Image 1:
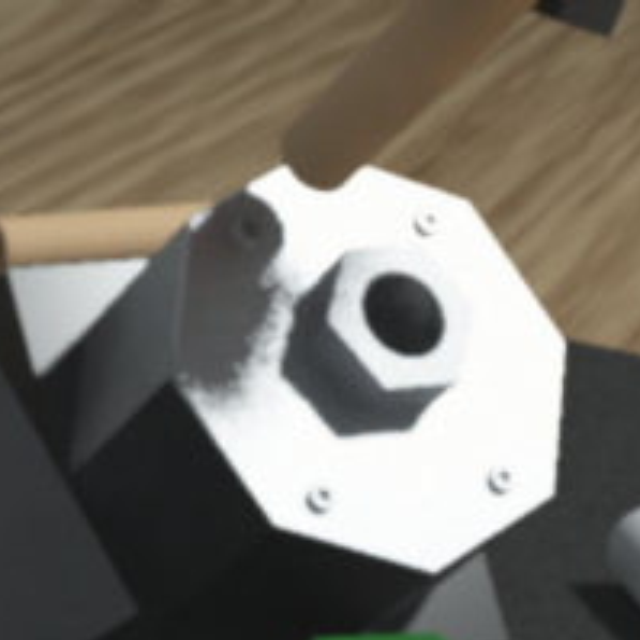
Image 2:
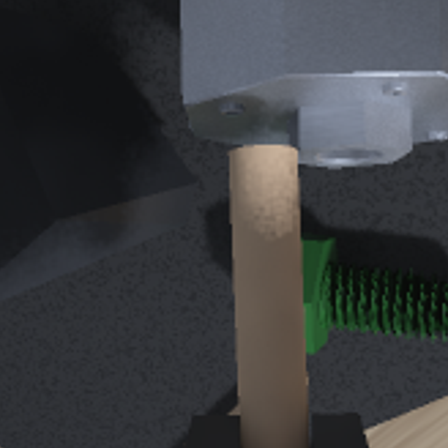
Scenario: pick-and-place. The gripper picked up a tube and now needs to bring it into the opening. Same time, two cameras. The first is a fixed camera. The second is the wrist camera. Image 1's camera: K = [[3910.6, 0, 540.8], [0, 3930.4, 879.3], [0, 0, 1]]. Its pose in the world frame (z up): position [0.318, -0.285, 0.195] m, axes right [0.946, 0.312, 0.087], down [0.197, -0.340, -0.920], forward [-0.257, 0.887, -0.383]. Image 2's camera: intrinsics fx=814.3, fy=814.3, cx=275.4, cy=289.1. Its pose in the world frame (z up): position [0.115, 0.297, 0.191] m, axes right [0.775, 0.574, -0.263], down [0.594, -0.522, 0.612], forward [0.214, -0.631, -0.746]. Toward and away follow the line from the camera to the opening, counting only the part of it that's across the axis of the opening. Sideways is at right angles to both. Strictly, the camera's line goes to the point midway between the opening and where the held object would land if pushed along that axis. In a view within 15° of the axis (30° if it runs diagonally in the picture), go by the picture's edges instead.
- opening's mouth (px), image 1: [403, 314]
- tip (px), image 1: [317, 156]
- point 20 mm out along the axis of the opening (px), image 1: [469, 253]
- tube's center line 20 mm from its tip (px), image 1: [382, 91]
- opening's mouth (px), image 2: [348, 156]
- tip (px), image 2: [262, 151]
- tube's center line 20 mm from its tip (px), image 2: [267, 271]
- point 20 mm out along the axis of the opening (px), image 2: [351, 261]
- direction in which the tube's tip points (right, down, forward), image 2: [-0.04, -1.00, 0.03]
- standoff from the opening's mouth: 2.5 mm
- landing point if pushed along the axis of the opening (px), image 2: [262, 137]
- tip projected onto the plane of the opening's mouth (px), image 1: [309, 164]
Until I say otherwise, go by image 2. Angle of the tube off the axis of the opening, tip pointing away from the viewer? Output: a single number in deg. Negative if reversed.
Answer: 0
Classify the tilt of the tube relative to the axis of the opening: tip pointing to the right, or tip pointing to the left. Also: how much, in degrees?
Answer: 1° left
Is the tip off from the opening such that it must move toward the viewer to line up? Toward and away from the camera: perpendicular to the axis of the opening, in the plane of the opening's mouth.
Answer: no
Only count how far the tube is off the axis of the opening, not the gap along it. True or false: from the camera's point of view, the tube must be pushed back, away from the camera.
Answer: True
